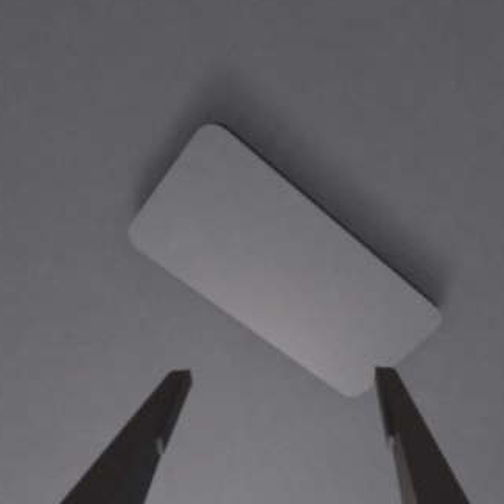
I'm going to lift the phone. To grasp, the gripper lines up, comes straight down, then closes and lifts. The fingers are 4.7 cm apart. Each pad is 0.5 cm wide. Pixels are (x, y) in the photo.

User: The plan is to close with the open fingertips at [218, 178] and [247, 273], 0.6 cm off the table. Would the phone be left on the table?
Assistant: Yes.
